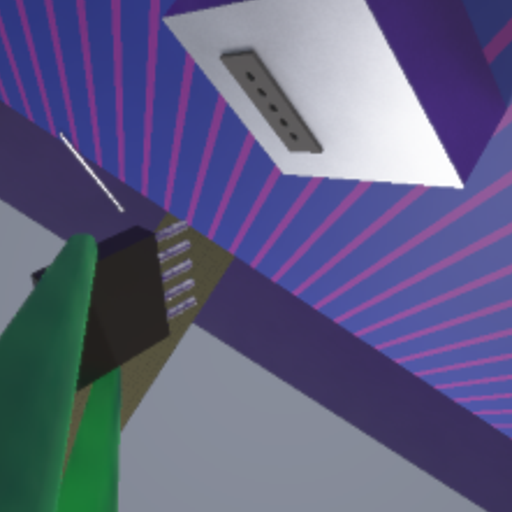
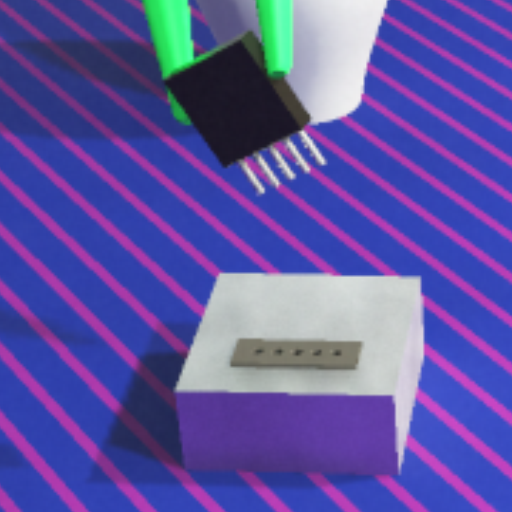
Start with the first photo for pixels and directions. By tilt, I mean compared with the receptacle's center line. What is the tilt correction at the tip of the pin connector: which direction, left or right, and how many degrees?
Left, 23.2°

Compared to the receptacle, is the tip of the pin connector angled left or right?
Right.

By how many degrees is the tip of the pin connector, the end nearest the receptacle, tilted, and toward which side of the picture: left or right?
23.2° to the right

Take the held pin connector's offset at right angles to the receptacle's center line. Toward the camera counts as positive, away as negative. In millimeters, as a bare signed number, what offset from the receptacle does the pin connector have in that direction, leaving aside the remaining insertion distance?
4.1

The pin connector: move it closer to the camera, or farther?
Farther

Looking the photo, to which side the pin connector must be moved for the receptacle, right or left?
Left

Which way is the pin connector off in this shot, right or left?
It's off to the right.

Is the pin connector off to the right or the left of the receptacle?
It's off to the right.

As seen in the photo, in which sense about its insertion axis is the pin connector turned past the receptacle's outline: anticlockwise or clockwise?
clockwise

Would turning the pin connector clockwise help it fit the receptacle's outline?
No.

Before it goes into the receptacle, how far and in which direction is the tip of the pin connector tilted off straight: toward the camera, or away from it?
22.1° away from the camera

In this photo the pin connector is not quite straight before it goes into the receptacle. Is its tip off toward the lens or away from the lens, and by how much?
Away from the lens, 22.1°

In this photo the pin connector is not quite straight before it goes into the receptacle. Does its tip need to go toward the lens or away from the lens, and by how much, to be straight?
Toward the lens, 22.1°
